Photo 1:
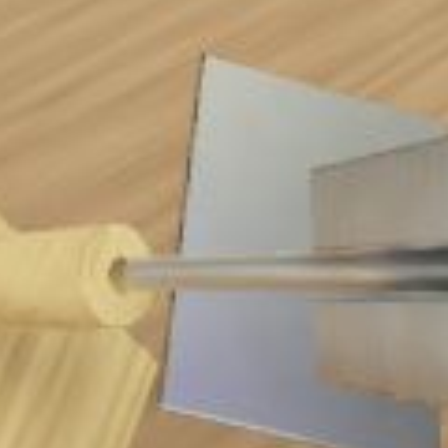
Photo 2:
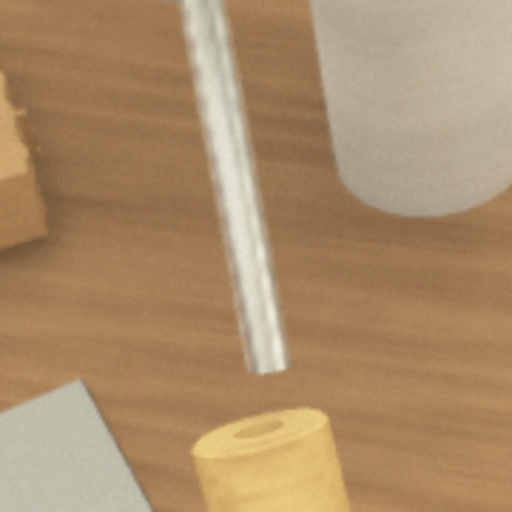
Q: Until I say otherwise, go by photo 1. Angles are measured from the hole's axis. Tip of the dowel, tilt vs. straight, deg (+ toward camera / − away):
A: -2.5°

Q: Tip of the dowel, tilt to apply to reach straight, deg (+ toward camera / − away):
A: 2.5°

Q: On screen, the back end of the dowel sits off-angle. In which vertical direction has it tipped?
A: Down

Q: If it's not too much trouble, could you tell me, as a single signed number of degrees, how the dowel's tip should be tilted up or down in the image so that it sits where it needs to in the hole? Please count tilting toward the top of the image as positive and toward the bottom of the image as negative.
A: -2.8°

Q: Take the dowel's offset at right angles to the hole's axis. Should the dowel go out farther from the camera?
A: Yes

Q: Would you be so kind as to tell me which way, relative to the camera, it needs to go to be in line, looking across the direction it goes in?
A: Away from the camera

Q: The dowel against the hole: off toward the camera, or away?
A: toward the camera
